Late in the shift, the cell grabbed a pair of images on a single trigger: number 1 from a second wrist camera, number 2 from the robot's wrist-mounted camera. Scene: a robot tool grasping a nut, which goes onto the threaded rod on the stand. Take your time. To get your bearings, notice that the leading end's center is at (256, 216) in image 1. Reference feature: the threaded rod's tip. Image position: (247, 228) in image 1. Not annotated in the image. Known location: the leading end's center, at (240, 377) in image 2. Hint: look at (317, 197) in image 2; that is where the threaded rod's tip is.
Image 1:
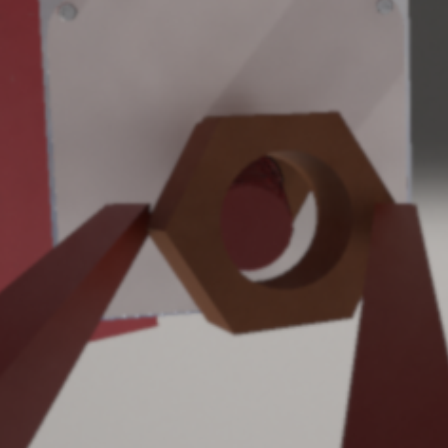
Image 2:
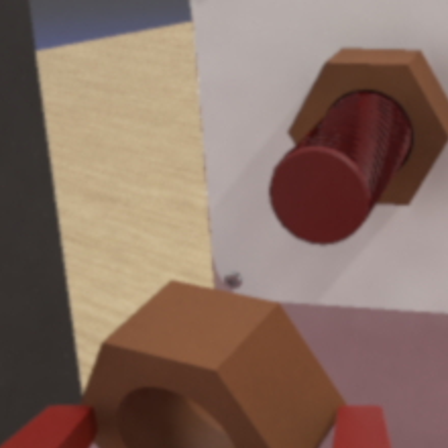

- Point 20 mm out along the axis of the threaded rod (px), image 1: (250, 253)
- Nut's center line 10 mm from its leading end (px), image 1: (274, 218)
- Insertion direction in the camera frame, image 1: [-0.19, -0.11, 0.98]
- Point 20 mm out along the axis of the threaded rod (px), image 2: (288, 234)
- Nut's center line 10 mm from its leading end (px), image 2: (205, 416)
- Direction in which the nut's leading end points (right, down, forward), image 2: [0.43, -0.52, 0.74]
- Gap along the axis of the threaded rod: 46.9 mm
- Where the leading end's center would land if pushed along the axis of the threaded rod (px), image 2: (317, 264)
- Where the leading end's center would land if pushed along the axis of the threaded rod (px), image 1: (248, 165)

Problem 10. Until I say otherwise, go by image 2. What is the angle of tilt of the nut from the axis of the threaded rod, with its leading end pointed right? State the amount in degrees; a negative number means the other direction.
14

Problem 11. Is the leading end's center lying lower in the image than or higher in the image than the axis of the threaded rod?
Lower

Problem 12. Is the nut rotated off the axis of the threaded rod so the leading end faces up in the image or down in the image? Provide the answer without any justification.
Up

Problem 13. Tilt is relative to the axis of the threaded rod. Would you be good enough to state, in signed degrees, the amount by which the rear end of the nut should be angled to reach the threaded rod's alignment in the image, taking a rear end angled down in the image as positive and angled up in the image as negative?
-11°

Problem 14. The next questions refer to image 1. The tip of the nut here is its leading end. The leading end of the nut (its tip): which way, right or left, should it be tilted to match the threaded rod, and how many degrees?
Right, 14°
